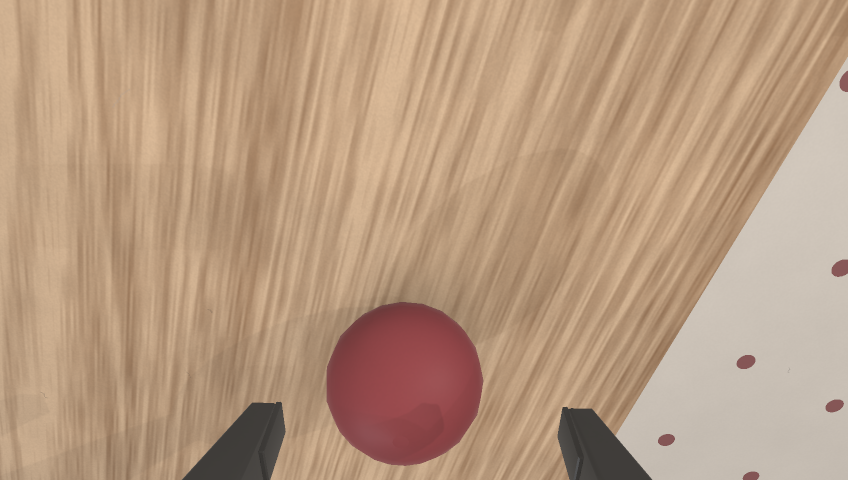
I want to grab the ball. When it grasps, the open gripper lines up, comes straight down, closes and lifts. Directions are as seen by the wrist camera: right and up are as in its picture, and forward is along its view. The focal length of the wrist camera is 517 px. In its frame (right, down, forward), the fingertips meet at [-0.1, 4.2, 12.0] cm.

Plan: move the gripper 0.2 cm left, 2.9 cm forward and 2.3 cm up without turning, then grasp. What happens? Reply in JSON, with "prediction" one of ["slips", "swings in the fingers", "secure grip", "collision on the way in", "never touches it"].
{"prediction": "never touches it"}

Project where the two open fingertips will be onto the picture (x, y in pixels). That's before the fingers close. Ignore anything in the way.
[303, 302] and [526, 306]

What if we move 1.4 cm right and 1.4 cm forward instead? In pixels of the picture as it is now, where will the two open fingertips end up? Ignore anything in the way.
[351, 397] and [597, 402]

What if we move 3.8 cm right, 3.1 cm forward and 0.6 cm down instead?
[442, 399] and [661, 403]

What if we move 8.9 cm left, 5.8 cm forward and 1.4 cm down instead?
[71, 398] and [256, 401]

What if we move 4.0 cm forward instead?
[320, 372] and [526, 375]

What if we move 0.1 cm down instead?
[284, 422] and [559, 427]
